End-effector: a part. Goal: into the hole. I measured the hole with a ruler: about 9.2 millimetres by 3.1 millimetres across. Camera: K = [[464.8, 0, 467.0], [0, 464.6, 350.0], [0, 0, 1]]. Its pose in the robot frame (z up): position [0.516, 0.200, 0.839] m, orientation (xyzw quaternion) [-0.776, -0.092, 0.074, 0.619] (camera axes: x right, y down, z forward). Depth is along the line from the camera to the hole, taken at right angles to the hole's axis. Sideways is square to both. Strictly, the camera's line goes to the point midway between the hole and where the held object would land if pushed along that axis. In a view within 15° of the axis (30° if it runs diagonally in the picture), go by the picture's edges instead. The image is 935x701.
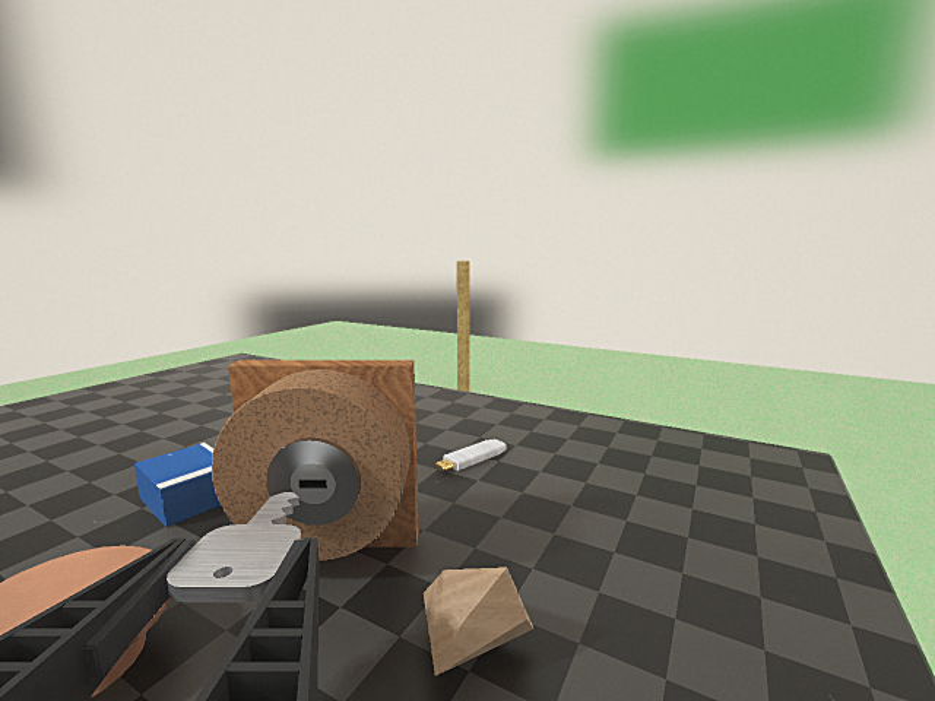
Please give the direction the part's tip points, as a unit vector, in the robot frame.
[-0.23, 0.97, -0.04]
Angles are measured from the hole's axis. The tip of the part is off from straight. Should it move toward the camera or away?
toward
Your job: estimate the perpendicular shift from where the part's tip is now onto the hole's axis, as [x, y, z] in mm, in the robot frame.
[4.4, 1.1, -0.7]
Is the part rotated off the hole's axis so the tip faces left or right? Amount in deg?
right, 2 degrees
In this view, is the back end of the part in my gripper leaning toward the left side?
Yes
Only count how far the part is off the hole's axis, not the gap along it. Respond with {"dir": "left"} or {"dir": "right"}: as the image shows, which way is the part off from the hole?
{"dir": "left"}
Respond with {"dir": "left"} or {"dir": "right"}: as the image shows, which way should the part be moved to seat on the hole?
{"dir": "right"}
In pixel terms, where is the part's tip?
[288, 496]
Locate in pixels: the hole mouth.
[312, 483]
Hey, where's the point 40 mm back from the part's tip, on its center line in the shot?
[221, 582]
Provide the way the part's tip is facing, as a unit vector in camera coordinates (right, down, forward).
[0.00, -0.18, 0.98]
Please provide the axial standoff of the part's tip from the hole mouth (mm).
8.9 mm
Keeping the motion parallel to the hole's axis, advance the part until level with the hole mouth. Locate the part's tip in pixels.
[299, 482]
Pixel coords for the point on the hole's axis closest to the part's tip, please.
[303, 498]
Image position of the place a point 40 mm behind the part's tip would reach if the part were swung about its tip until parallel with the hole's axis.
[223, 588]
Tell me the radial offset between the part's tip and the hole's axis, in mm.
4.6 mm
